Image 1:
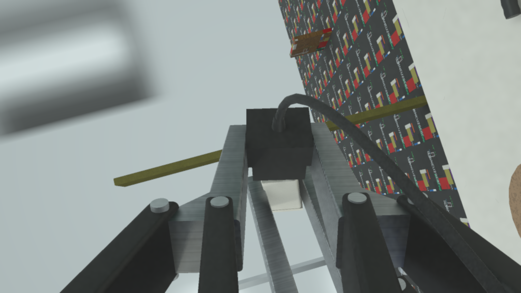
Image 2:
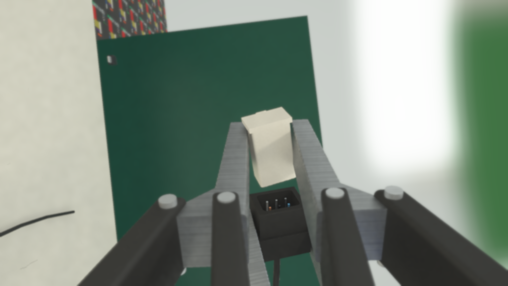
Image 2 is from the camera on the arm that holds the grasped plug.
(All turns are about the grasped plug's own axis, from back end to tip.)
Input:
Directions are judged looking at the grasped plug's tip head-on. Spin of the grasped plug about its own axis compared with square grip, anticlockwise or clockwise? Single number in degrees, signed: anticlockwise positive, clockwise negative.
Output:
-15.7

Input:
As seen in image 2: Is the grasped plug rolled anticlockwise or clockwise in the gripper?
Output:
Anticlockwise

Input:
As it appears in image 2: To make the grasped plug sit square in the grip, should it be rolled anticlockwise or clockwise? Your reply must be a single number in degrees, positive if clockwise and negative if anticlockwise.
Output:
+15.7

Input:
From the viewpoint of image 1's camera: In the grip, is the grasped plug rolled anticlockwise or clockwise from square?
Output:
Clockwise
